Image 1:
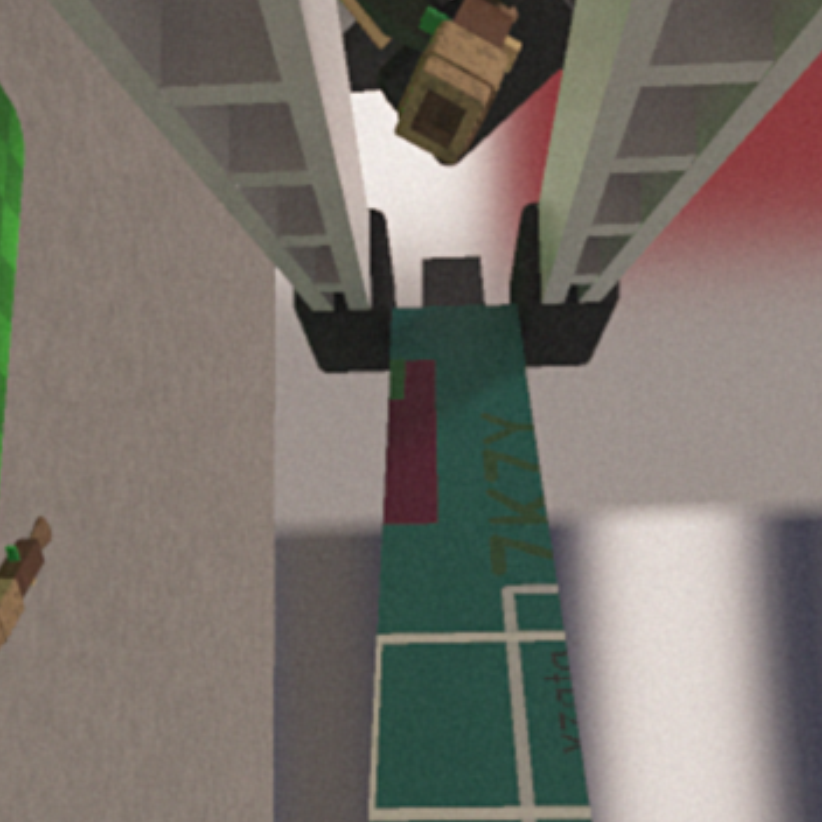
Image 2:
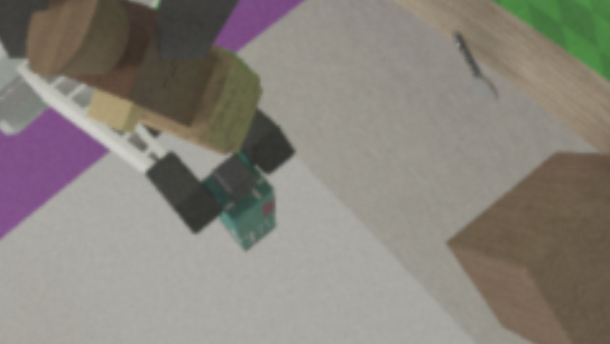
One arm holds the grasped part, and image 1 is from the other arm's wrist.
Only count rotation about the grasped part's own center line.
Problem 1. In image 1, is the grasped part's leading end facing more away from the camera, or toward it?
Toward
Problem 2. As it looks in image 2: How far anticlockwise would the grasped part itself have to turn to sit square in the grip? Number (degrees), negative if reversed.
23
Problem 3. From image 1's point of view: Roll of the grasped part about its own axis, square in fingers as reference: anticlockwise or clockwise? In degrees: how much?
Anticlockwise, 23 degrees
